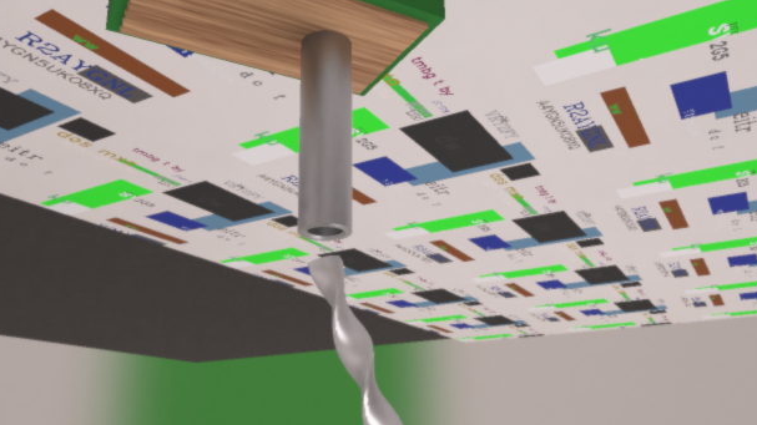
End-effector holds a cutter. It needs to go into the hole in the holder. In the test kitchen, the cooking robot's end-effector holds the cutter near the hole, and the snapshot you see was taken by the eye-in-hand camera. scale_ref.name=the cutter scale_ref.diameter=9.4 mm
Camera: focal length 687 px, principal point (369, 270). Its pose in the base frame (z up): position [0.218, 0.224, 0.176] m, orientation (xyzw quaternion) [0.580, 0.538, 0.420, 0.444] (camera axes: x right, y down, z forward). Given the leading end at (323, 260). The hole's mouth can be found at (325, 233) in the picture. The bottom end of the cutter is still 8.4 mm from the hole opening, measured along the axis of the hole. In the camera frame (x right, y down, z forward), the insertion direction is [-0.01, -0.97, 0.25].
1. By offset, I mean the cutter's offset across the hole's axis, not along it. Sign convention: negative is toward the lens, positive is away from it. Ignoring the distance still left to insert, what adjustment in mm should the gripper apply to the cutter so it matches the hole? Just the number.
2

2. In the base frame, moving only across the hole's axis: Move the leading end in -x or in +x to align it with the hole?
+x

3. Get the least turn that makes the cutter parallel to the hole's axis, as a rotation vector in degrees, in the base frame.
[19, 9, 0]

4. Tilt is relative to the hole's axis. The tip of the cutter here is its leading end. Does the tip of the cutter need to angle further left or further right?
Further right

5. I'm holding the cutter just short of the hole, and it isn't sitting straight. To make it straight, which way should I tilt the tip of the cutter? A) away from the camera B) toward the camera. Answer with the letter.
B
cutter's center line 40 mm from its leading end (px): (372, 396)
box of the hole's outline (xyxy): [307, 227, 342, 238]
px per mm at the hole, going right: 3.6
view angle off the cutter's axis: 64°
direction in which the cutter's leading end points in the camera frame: [-0.33, -0.85, 0.40]
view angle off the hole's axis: 72°
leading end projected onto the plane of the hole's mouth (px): (324, 231)
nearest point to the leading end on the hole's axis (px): (324, 262)
